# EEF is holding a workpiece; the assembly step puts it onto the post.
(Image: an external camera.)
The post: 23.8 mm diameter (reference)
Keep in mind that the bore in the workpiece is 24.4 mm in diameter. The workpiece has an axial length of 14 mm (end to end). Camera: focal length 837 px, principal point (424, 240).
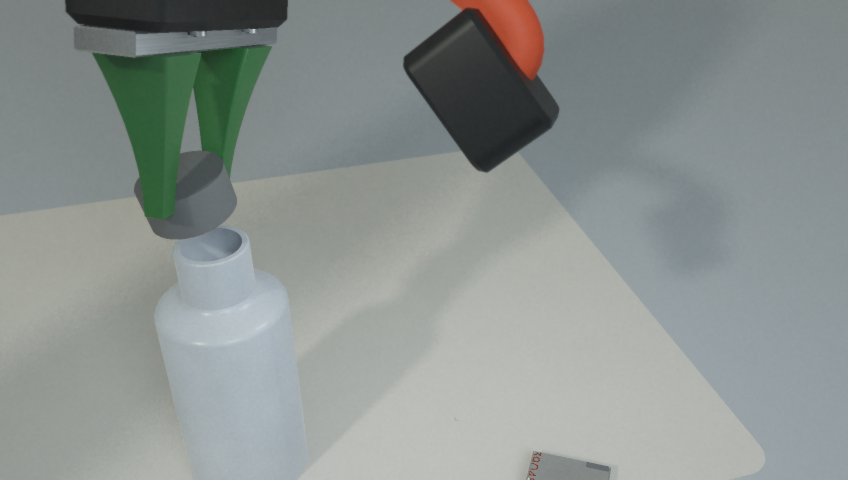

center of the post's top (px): (210, 244)
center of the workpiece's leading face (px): (194, 212)
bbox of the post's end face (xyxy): [173, 225, 247, 264]
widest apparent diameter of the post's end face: 74 px
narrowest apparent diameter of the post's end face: 38 px
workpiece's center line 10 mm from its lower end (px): (183, 186)
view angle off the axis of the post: 58.3°
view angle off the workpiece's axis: 58.9°
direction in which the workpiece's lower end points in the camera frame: [0.17, 0.77, 0.61]
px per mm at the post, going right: 3.3
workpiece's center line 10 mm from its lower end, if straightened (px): (189, 183)
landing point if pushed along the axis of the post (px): (200, 242)
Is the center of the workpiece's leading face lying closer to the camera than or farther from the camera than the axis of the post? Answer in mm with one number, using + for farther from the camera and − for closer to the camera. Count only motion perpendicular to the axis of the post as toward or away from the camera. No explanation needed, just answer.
2.0
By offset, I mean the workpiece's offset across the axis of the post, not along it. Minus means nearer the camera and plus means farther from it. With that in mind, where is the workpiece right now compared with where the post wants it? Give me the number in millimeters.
+2.0 mm
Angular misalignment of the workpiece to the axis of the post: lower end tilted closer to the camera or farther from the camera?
farther
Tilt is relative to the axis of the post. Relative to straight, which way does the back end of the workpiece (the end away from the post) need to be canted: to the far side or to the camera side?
Far side
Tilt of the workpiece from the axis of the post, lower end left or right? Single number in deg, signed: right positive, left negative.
10.4
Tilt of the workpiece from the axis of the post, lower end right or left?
right
